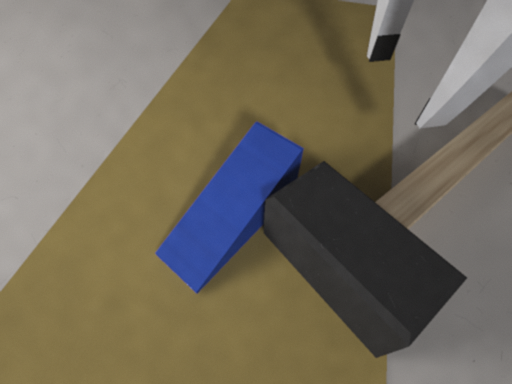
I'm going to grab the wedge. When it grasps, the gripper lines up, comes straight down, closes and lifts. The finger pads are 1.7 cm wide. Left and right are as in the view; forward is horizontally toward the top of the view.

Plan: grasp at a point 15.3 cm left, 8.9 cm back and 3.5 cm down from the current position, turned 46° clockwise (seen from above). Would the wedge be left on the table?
Yes.
